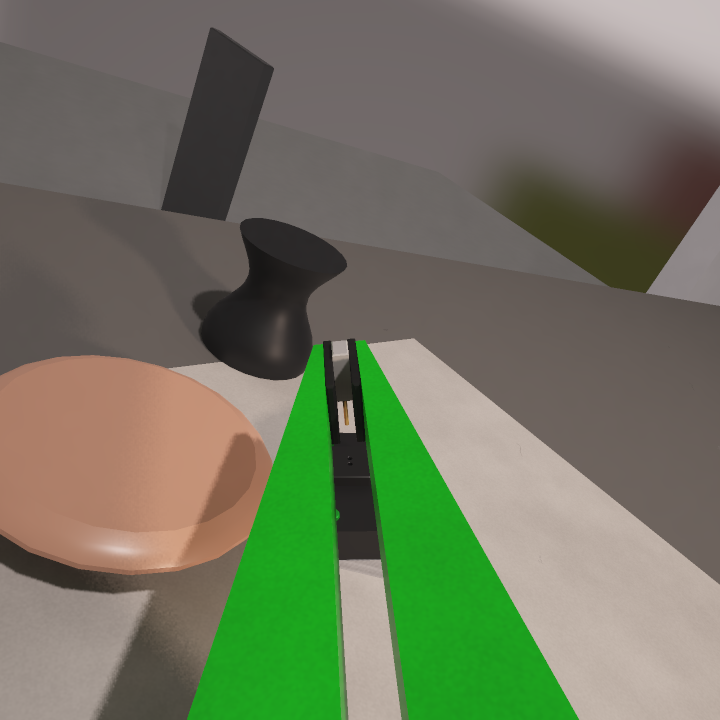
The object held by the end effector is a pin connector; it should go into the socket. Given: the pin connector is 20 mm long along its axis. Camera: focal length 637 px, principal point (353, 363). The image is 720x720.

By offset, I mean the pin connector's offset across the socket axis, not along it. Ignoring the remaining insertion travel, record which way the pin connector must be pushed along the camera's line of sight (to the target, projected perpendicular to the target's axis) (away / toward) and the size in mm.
Away, 25.7 mm
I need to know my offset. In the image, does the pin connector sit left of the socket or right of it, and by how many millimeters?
Left of it, 1.5 mm
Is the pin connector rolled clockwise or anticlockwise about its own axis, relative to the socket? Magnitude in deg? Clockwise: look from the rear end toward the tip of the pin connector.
Can't tell exactly from this view: probably between 18.0° clockwise and 13.0° anticlockwise. I'd look again from closer, or from another side.
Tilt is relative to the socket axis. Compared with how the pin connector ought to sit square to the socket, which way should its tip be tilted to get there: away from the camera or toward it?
Toward it
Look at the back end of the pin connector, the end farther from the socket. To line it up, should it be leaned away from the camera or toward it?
Away
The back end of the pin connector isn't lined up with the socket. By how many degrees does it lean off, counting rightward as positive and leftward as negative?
-7.0°
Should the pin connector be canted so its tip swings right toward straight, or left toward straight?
Left
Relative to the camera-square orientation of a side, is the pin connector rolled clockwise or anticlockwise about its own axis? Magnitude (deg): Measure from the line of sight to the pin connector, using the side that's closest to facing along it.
Unclear from this view: probably between 24.0° clockwise and 6.0° anticlockwise. I'd look again from closer, or from another side.
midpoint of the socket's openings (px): (349, 460)
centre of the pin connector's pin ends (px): (346, 420)
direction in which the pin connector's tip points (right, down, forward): [0.07, 0.84, 0.53]
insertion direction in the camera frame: [-0.05, 0.86, 0.50]
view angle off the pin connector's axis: 52.8°
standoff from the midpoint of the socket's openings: 0.0325 m
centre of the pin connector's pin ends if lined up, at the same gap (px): (355, 365)
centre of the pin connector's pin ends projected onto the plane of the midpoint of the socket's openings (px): (340, 523)
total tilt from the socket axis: 7.3°
